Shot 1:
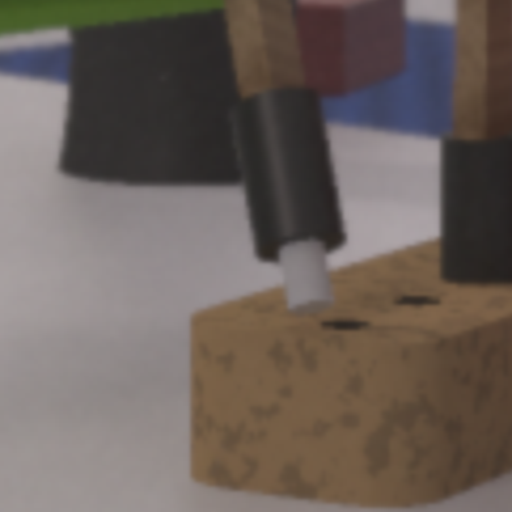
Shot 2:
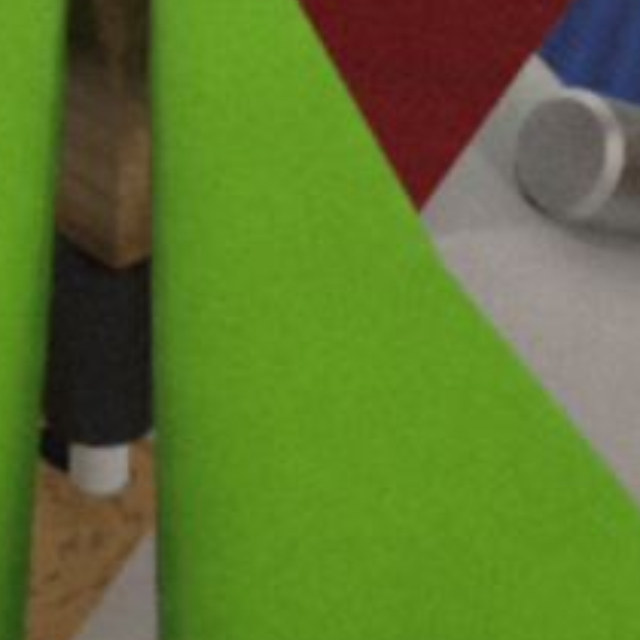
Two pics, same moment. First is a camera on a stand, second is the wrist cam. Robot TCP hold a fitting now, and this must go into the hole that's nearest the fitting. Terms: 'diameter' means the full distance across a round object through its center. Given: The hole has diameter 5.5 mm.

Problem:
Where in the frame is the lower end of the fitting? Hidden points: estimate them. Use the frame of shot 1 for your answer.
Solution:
(311,307)
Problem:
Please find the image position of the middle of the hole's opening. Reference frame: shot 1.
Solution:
(345,324)
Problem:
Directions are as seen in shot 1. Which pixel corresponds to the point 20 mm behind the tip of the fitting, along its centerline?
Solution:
(279,125)
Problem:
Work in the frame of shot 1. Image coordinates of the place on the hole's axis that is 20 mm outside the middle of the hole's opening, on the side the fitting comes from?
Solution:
(346,133)
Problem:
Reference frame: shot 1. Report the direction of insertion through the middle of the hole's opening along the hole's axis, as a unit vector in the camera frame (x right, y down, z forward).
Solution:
[-0.01, 1.00, 0.02]
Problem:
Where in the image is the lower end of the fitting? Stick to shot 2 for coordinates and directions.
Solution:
(98,476)
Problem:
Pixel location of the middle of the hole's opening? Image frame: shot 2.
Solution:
(59,450)
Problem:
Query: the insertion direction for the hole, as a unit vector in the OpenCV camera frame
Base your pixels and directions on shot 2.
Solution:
[-0.51, 0.82, 0.27]
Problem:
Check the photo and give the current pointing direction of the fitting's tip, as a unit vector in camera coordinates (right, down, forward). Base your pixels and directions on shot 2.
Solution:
[-0.04, 0.94, 0.33]
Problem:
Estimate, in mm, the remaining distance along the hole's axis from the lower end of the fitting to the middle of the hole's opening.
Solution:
3 mm
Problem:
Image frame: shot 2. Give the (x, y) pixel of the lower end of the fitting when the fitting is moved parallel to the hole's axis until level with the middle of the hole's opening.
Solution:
(83,498)
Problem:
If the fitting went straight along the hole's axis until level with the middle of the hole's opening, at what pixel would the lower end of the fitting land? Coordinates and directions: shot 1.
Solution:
(311,331)
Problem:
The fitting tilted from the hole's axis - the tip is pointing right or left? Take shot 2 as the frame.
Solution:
Right
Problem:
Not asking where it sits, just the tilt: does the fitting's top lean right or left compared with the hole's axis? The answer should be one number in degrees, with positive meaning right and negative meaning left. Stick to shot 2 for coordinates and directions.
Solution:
-27
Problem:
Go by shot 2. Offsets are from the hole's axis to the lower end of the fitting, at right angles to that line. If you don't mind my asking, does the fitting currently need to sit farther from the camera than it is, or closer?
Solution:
farther
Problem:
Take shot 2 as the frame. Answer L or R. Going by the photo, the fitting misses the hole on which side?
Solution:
R
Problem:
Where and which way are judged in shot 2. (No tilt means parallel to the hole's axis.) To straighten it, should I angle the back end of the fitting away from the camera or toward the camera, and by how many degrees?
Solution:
Away from the camera, 10 degrees
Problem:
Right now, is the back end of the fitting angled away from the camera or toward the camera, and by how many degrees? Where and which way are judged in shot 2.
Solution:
Toward the camera, 10 degrees
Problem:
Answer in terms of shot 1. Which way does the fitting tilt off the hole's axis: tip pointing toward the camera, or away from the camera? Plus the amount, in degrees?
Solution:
27 degrees toward
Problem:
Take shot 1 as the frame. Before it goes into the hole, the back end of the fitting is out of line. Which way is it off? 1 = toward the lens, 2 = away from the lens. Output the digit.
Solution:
2
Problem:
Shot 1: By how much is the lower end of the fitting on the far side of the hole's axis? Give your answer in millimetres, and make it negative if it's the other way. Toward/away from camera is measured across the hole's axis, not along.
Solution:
-4
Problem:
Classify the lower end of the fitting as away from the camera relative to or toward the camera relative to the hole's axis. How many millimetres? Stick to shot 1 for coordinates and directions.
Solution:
4 mm toward
